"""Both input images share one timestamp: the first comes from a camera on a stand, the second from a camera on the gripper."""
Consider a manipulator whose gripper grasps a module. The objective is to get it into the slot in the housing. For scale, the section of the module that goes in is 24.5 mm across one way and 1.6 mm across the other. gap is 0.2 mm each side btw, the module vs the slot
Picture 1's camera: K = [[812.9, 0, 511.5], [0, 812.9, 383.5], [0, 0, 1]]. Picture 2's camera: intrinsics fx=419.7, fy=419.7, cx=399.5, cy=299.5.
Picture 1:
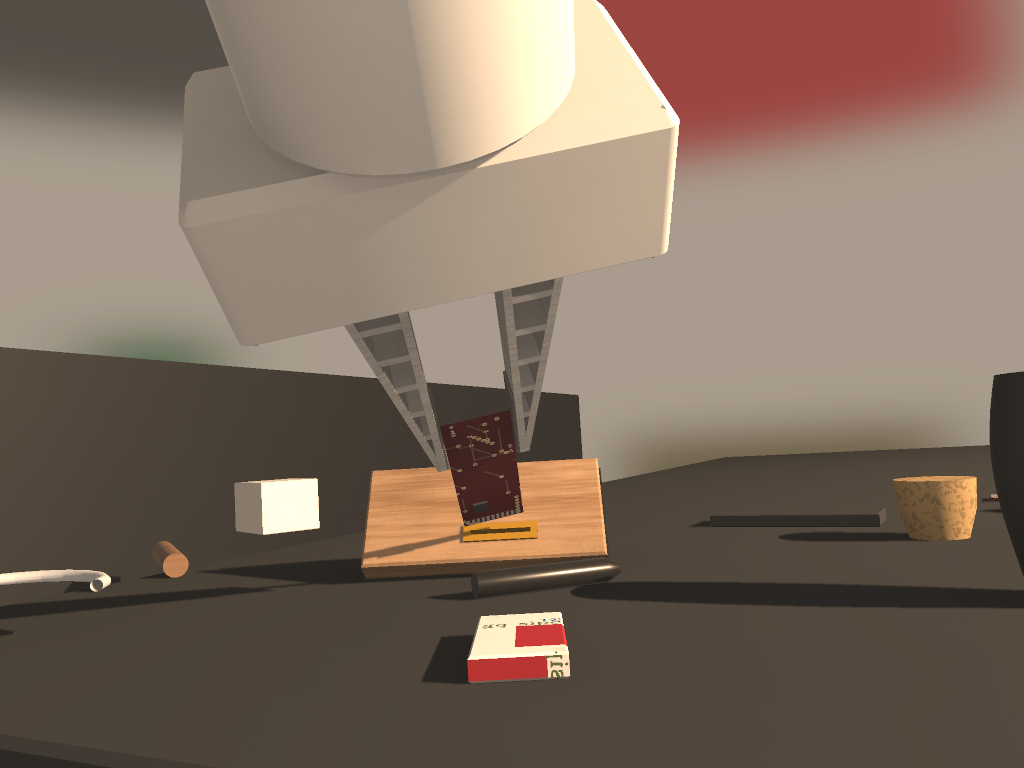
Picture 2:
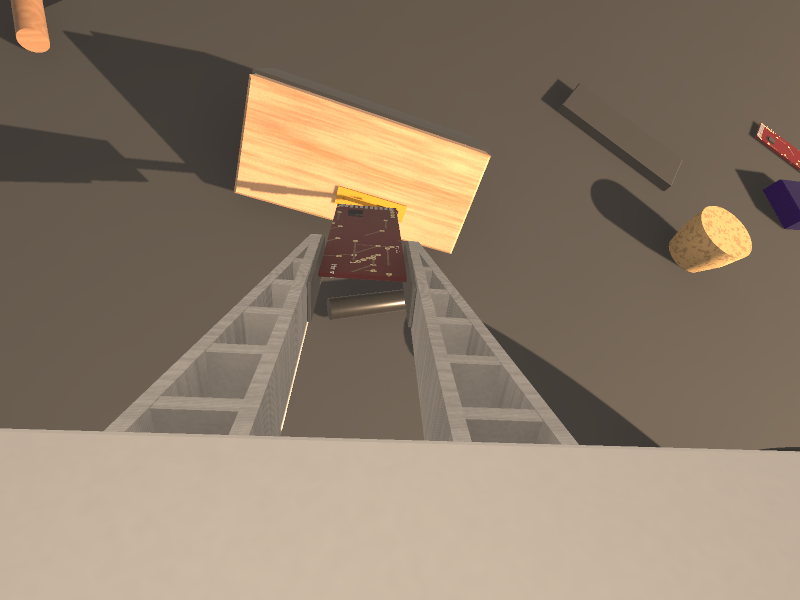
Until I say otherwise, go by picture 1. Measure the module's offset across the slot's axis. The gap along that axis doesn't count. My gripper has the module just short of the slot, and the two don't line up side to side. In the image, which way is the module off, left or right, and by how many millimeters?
Left, 1.7 mm

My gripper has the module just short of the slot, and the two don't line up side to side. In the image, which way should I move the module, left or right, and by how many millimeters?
Right, 1.7 mm

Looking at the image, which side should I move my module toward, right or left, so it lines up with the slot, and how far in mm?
Right, 1.7 mm

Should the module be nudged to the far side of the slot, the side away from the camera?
No

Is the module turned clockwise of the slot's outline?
No.

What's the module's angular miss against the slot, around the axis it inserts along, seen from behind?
12 degrees counterclockwise

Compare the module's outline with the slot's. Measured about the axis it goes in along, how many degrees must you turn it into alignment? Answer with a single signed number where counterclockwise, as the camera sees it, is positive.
-12 degrees
